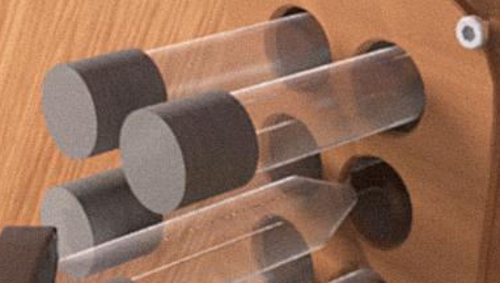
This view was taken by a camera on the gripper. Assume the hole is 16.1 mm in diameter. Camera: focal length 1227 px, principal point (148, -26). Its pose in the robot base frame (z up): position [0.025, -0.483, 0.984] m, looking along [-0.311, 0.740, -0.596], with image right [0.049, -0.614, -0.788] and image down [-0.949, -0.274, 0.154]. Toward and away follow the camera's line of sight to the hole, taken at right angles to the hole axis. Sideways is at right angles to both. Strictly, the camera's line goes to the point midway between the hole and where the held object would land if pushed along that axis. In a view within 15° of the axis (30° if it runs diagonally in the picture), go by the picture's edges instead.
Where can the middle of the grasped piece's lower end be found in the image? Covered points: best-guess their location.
(350, 194)

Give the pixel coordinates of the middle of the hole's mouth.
(374, 201)

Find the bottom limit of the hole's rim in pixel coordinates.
(392, 246)

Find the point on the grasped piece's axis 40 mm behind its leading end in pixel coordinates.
(170, 264)

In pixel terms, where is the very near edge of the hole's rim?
(405, 190)

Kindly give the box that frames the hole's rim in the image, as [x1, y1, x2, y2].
[339, 155, 410, 247]

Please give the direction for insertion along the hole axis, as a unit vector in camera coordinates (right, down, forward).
[0.79, -0.15, 0.60]

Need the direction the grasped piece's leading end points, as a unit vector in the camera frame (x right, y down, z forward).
[0.79, -0.16, 0.59]

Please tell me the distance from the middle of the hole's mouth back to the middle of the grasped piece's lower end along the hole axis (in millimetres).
1 mm

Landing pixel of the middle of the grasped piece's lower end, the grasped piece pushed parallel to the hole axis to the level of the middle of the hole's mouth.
(355, 193)

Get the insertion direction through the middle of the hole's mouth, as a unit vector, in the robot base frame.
[0.00, 0.00, -1.00]

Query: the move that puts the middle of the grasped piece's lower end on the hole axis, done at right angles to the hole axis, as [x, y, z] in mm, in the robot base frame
[0.4, -4.4, 0.0]

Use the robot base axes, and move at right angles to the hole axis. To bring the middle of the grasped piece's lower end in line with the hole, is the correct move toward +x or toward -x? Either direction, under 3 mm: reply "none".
none

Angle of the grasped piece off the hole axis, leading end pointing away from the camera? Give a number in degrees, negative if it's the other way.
0

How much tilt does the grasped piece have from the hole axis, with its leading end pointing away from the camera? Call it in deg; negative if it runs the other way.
0

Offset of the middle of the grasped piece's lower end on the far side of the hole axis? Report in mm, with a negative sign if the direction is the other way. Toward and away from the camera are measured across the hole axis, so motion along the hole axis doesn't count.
4
